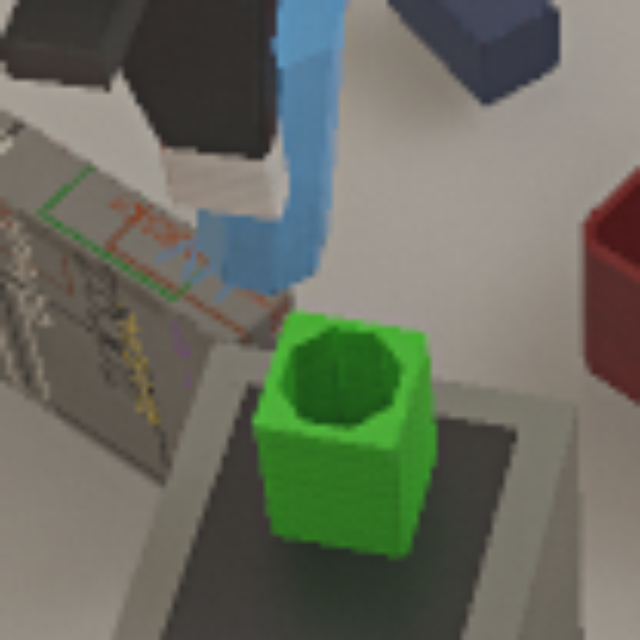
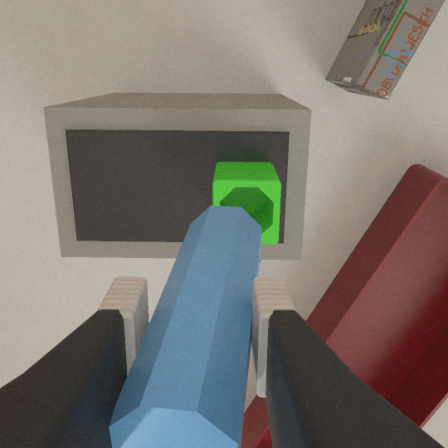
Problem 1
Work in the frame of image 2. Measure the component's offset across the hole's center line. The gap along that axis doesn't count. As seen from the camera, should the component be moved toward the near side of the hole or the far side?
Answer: far
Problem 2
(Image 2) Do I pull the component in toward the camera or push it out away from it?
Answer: Push it out away from the camera, 7 mm.
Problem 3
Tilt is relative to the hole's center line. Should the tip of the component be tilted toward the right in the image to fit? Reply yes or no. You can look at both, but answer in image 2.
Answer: no
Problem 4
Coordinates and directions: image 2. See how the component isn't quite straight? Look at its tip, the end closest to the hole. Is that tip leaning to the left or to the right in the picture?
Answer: Right
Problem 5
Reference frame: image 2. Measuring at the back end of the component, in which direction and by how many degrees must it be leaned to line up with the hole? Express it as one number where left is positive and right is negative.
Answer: -7°
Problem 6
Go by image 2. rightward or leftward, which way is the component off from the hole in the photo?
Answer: leftward
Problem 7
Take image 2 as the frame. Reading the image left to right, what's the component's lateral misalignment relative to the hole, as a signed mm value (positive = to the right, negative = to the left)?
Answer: -6 mm
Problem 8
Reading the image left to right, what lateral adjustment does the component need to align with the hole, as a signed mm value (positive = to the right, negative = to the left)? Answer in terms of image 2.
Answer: +6 mm
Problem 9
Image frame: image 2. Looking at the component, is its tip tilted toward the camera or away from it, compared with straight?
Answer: toward
